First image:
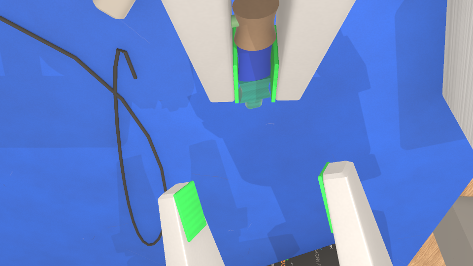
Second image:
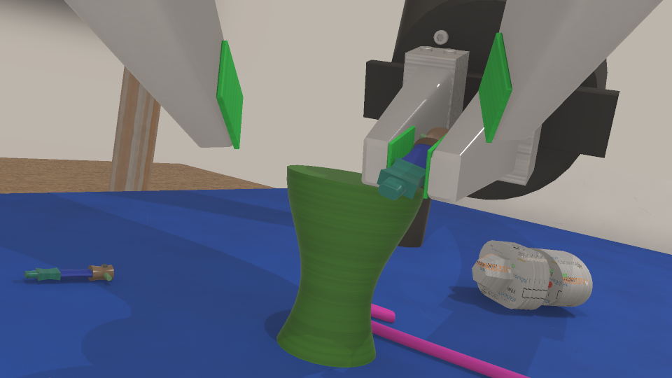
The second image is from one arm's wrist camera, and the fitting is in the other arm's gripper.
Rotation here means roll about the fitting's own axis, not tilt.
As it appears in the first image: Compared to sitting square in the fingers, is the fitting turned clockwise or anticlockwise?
Anticlockwise
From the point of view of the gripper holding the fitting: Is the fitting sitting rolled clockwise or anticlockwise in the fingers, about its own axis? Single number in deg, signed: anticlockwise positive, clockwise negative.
12
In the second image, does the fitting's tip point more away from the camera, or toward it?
Toward
